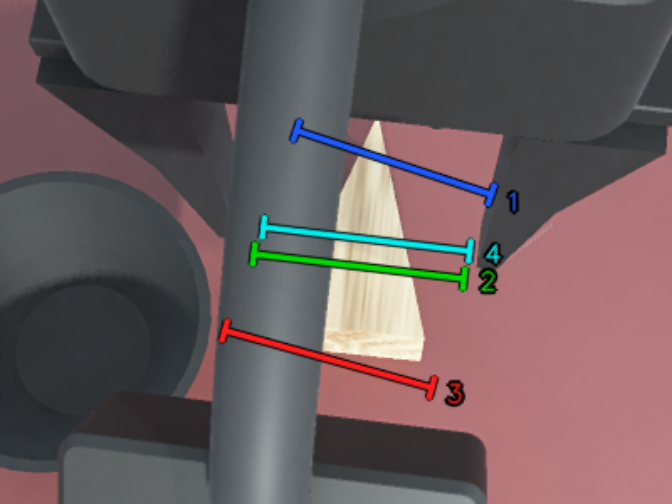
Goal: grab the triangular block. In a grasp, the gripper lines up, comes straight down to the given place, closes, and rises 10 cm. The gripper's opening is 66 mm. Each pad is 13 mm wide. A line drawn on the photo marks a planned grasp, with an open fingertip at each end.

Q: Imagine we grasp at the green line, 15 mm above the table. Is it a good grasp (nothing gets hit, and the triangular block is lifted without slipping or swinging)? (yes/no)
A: yes
